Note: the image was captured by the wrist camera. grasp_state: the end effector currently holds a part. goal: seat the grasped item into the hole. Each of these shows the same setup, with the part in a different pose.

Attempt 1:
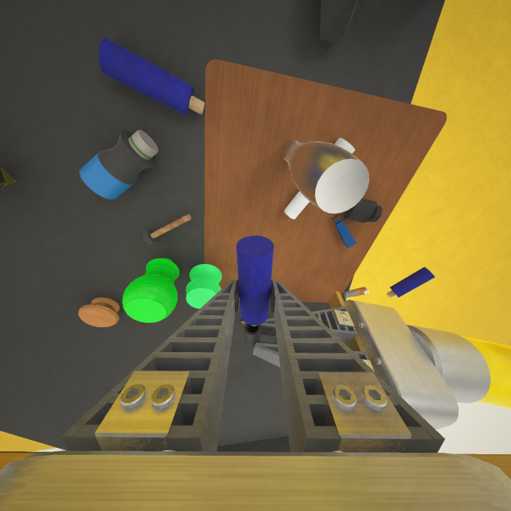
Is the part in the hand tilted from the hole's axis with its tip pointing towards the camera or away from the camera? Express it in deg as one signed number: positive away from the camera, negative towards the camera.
0
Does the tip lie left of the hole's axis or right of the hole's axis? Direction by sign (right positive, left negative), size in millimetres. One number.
1.3

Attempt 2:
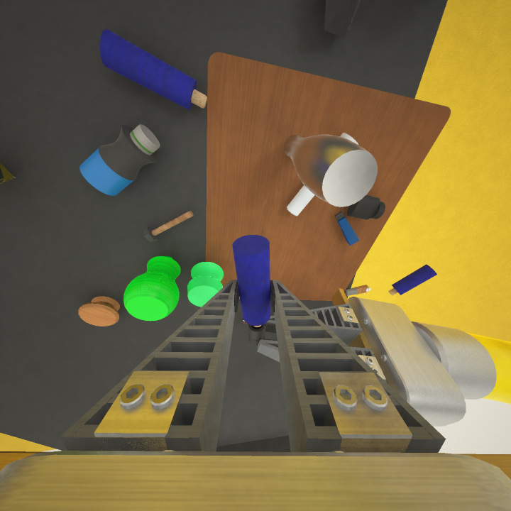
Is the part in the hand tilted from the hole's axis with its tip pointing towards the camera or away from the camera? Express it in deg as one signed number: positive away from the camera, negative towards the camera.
-2
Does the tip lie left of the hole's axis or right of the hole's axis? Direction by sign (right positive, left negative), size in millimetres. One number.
0.2

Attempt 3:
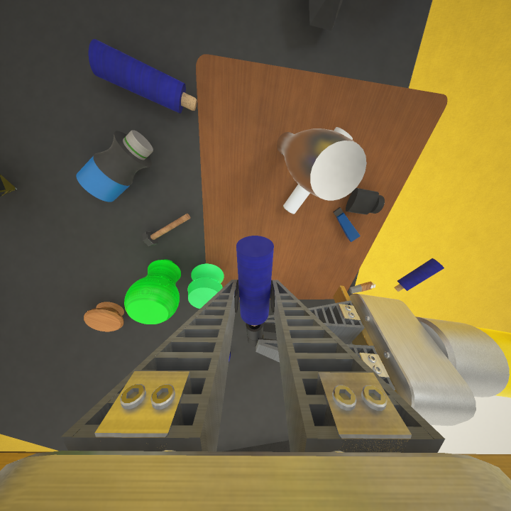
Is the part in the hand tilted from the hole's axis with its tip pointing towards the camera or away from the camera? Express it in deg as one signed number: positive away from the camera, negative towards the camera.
1
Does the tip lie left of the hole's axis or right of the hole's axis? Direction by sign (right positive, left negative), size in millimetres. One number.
0.1

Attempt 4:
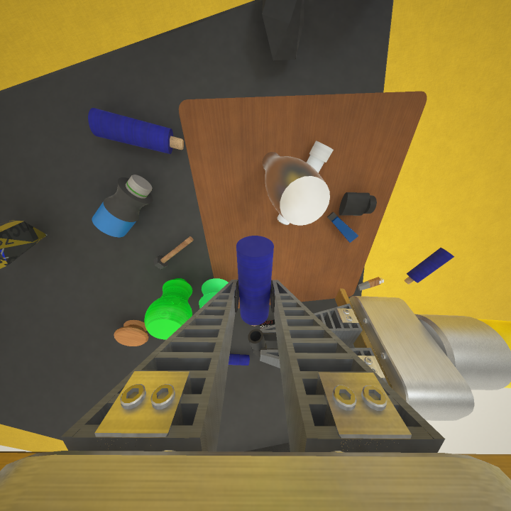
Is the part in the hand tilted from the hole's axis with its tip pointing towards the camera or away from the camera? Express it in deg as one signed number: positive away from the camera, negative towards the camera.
3
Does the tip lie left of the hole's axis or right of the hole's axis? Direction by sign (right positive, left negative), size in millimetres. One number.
2.8
